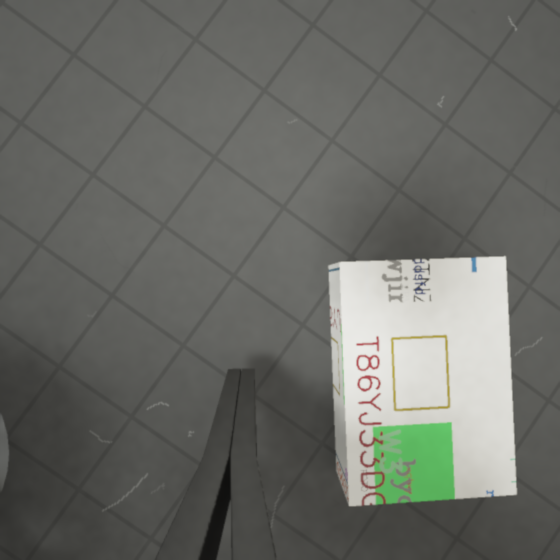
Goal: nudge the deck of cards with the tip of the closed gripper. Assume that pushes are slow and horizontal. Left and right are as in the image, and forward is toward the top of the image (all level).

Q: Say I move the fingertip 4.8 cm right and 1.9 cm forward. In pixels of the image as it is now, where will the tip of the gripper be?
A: [378, 327]

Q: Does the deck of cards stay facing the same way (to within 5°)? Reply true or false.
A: false
